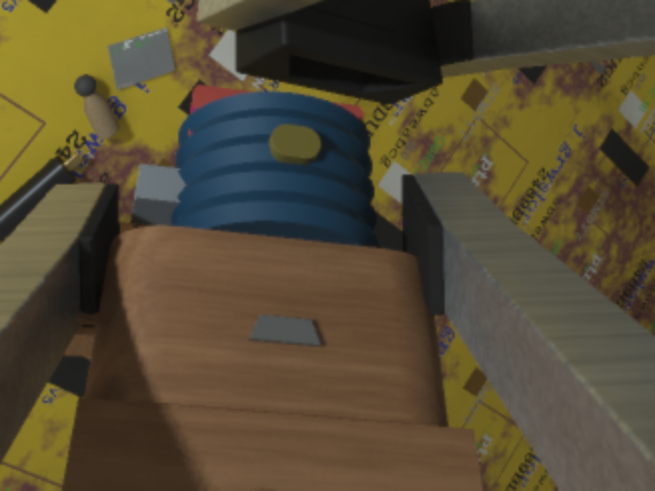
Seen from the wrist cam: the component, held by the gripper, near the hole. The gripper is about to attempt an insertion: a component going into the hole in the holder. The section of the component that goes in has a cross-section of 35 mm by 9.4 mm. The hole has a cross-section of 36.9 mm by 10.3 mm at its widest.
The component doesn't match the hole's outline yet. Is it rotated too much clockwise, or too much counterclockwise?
It's rotated too much counterclockwise.
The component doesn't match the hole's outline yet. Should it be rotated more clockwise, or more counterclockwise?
It should be rotated more clockwise.
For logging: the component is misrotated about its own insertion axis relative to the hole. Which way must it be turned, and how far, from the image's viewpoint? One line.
clockwise 24 degrees
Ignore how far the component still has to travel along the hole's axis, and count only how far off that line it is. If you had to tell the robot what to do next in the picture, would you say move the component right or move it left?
I'd say move it right.
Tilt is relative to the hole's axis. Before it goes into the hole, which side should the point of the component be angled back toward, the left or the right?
It should be angled back toward the left.
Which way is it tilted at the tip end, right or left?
right
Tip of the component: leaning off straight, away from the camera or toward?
Away
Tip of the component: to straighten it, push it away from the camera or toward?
Toward
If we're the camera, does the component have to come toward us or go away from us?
away from us
